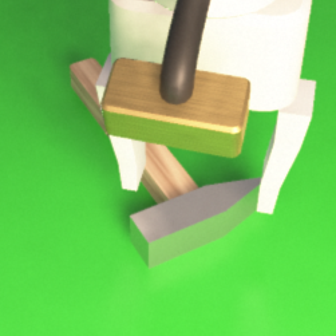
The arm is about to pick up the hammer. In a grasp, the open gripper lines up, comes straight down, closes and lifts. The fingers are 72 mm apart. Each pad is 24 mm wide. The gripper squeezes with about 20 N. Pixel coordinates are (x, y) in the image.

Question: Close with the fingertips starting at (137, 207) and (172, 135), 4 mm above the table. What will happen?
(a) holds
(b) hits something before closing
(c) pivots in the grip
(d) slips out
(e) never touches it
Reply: a
